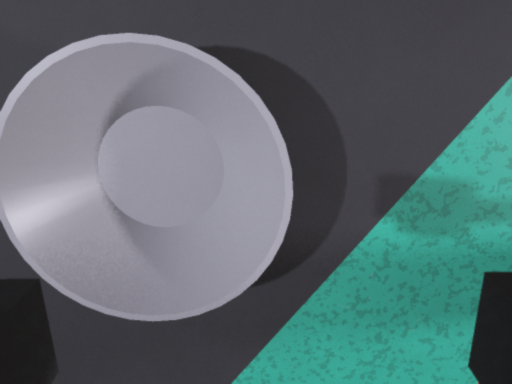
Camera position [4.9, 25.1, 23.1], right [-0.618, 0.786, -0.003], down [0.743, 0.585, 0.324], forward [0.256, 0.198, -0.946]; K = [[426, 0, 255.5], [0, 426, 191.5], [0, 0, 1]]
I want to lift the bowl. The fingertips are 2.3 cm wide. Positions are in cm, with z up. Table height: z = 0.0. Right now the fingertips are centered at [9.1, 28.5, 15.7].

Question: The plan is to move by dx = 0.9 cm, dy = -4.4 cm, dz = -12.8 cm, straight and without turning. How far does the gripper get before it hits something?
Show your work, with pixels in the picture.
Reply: Path of the gripper's tip: [261, 320] to [174, 120]
Height above the table: 15.7 cm to 2.8 cm
After 12.0 cm, a finger hits the bowl at [279, 134].
Answer: About 12.0 cm
